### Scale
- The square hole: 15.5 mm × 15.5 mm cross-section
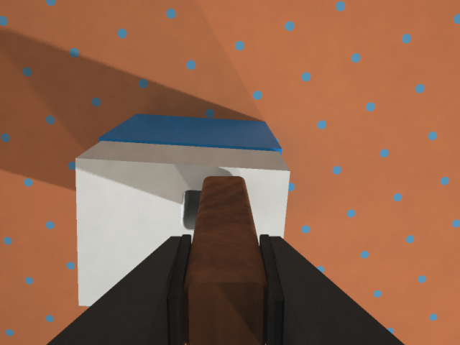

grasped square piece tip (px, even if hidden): [224, 196]
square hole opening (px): [203, 210]
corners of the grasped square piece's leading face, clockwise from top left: [205, 178], [242, 178], [242, 213], [206, 213]
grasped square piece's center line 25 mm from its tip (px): [224, 217]
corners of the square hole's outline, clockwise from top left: [183, 189], [225, 192], [222, 231], [181, 229]
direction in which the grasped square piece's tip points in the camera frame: [-0.01, -0.19, 0.98]
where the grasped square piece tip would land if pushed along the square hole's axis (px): [224, 194]

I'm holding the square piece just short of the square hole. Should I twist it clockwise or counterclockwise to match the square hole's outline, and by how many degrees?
Clockwise, 4 degrees.

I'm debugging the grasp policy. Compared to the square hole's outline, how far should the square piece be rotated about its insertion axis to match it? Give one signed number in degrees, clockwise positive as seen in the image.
4°

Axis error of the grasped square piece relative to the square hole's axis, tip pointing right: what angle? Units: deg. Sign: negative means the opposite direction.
0

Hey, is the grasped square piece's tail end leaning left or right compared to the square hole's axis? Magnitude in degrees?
0°

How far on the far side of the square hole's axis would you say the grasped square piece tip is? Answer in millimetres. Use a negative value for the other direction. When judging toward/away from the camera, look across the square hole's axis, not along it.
-7.1

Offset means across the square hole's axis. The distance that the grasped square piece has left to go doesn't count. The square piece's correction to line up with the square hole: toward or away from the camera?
Away

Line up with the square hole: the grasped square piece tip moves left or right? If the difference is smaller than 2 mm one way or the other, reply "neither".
left

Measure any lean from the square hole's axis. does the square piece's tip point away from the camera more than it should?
yes

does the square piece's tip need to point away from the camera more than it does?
no
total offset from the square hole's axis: 10.2 mm
